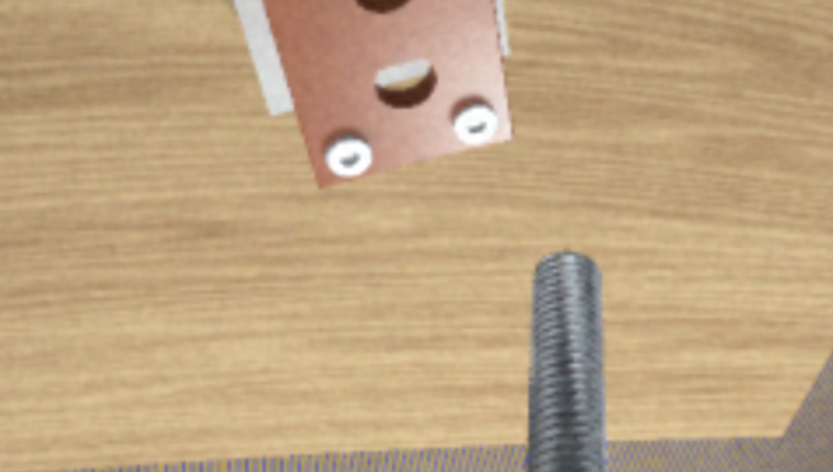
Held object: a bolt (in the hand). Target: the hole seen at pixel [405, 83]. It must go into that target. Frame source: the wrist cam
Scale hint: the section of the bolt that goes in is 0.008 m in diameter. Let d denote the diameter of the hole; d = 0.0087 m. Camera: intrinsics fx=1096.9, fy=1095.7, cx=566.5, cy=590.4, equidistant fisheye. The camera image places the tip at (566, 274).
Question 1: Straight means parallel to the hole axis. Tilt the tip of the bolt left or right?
Left

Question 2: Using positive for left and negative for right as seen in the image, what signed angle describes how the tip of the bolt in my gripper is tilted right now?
-15°

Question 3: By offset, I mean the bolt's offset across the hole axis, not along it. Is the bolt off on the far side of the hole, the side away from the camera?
Yes

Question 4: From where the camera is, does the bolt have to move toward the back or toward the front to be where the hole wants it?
front

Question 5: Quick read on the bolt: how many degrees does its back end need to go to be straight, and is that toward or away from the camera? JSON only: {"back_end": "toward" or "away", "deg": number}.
{"back_end": "away", "deg": 4}

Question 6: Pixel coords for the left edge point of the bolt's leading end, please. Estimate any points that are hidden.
(534, 280)

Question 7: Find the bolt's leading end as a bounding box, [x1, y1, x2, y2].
[533, 249, 600, 298]

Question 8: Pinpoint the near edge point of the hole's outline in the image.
(395, 58)

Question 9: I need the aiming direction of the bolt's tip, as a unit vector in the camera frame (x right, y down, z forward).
[0.00, -0.85, 0.53]

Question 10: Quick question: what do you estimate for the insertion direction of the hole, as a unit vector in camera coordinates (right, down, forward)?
[-0.27, -0.82, 0.50]

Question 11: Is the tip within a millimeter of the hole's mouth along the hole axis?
no

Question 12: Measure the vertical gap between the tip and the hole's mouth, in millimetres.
41.4 mm
